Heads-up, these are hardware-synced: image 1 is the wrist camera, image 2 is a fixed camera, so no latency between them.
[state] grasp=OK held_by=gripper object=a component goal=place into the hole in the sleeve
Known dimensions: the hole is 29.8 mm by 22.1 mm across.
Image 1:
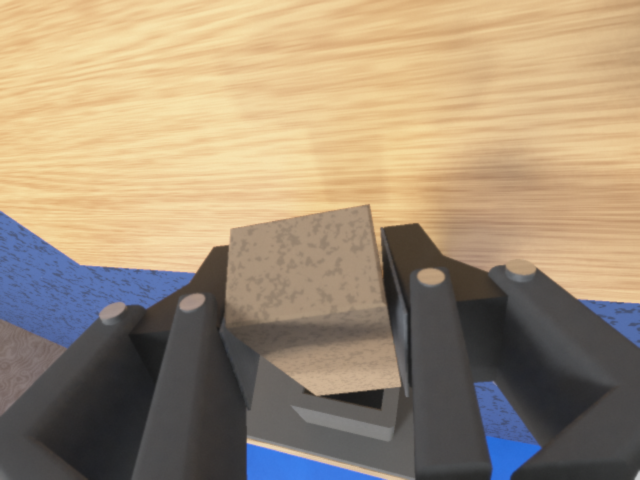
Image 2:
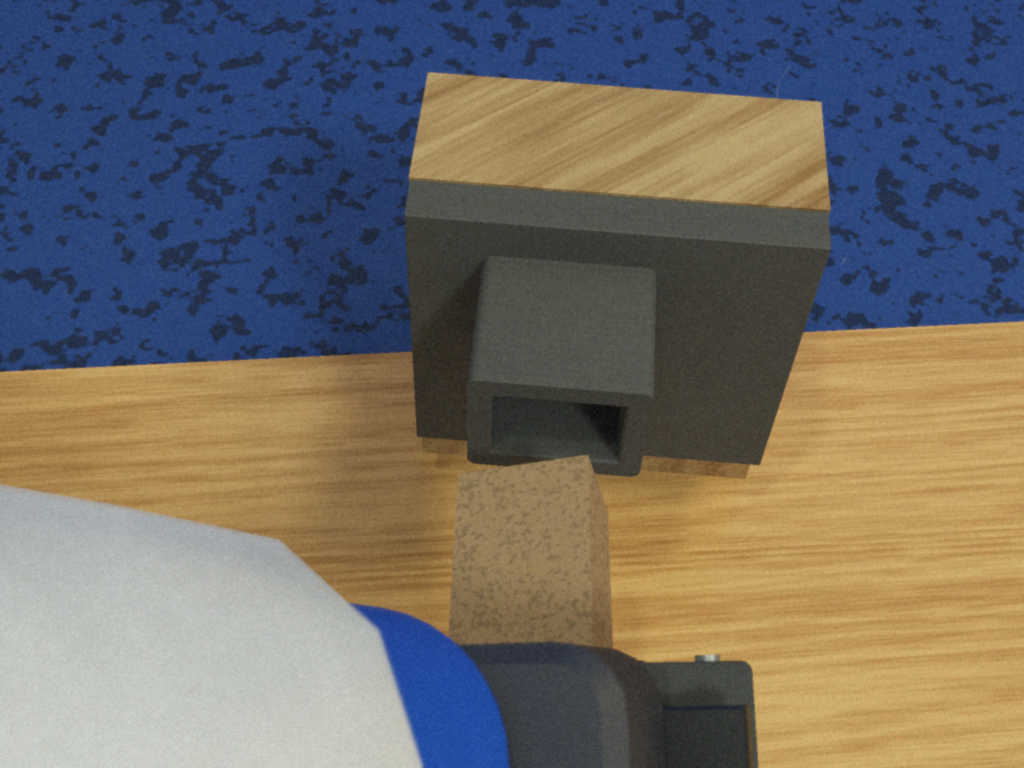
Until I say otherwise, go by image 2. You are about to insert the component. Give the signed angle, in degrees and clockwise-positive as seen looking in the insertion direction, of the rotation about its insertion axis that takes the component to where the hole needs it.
+16.5°

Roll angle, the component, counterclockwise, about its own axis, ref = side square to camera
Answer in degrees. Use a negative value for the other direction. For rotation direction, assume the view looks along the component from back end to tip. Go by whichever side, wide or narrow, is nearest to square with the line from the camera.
14.3

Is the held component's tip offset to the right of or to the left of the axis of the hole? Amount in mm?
4 mm left

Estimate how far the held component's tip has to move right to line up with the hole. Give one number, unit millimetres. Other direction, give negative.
4

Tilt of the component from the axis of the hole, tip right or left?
left

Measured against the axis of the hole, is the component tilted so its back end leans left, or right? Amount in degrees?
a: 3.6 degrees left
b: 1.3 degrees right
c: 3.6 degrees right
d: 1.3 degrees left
c

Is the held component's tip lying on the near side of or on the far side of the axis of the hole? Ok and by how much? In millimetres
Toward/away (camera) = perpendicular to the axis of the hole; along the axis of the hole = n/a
0 mm

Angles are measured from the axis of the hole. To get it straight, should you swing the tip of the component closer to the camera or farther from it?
closer

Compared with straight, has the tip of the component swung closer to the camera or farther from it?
farther

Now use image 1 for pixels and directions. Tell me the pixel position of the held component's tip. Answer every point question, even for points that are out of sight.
(354, 359)

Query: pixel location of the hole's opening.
(347, 371)

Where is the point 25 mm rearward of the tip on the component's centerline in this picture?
(343, 340)

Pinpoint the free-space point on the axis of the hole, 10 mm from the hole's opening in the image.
(345, 363)

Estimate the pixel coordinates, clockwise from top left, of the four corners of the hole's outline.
(316, 337), (389, 350), (381, 409), (303, 392)

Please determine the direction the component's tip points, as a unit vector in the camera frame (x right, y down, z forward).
[0.21, 0.50, 0.84]

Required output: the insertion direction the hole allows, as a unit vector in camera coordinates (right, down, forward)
[0.13, 0.56, 0.82]

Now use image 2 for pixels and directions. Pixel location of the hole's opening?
(556, 430)

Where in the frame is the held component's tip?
(534, 490)

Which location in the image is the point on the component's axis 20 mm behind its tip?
(533, 567)

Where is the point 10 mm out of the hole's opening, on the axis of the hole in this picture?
(553, 467)

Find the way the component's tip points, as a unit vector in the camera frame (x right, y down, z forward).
[0.02, -0.75, 0.66]

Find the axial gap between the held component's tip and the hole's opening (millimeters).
16

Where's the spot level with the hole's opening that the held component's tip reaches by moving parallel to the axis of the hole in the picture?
(539, 429)

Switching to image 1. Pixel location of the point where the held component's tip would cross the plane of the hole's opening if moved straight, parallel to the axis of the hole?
(357, 372)

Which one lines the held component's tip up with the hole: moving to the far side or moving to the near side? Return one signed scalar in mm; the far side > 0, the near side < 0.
1

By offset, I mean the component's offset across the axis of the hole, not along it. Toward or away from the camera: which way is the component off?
Toward the camera

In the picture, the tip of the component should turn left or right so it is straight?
left

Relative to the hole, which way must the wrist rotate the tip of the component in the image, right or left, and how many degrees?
Left, 5.1 degrees
